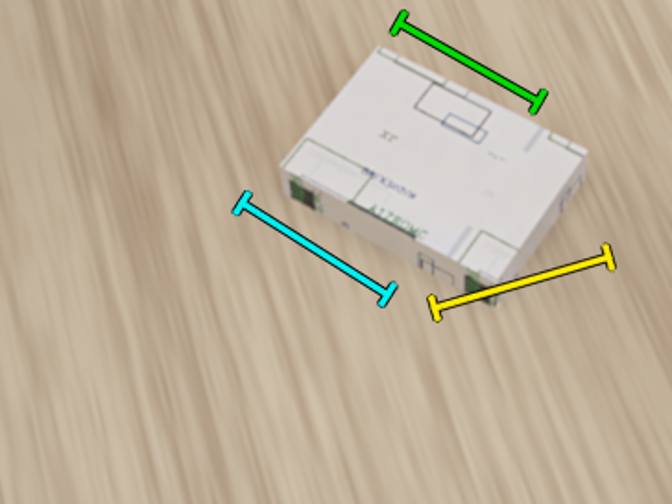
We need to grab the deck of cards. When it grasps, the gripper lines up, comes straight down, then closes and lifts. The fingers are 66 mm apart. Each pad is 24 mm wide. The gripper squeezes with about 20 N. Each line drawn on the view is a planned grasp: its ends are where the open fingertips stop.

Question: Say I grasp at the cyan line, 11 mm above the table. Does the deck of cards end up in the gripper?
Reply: No.
